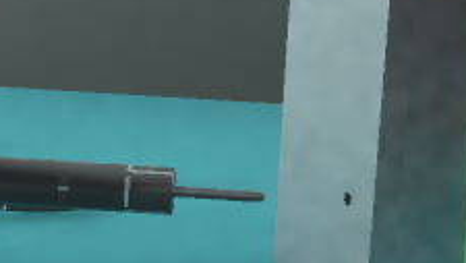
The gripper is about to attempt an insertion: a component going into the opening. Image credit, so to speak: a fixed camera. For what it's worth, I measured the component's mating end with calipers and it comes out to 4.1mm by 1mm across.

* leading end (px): [264, 197]
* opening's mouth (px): [347, 199]
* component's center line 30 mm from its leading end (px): [32, 182]
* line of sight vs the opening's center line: 79.5°
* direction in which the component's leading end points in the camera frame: [1.00, 0.07, -0.04]
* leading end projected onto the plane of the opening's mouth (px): [335, 200]
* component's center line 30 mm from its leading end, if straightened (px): [30, 186]
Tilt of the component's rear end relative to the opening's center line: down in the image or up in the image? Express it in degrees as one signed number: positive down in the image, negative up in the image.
-0.9
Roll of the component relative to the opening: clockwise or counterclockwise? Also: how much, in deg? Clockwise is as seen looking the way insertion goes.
Hard to tell from this view: somewhere between 12.0° clockwise and 18.0° counterclockwise. I'd look again from closer, or from another side.
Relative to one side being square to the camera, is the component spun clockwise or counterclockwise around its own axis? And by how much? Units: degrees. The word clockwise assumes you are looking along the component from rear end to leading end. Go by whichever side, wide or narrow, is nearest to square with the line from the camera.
Unclear from this view: probably between 11.0° clockwise and 19.0° counterclockwise. A closer look or another angle would help.
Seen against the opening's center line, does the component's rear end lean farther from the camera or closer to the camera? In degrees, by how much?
farther, 9.2°
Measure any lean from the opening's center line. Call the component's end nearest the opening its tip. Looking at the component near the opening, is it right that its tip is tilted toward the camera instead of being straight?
Yes
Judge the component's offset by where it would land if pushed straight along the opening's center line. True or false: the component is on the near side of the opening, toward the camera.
False
